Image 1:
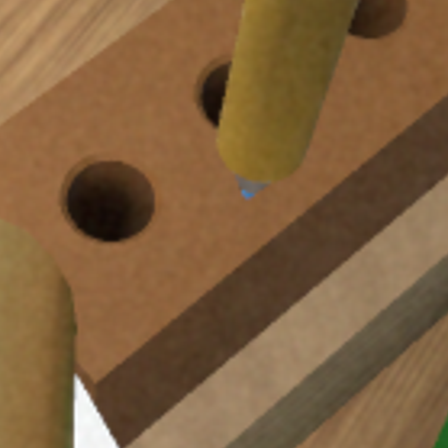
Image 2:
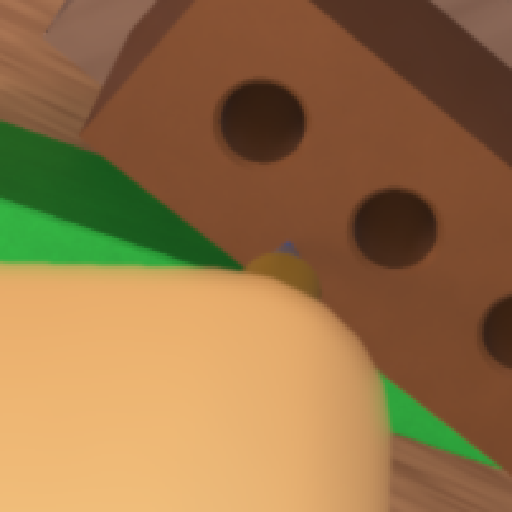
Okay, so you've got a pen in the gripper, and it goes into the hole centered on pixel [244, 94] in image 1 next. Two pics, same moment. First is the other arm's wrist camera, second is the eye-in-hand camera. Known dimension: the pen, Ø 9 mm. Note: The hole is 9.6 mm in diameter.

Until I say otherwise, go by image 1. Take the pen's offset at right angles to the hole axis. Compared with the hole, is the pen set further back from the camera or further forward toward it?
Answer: Further forward

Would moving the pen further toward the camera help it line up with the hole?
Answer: No

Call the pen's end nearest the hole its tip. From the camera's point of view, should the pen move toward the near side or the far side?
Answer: Toward the far side.

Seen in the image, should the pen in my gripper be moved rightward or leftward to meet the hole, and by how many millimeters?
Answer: Leftward, 3.1 mm
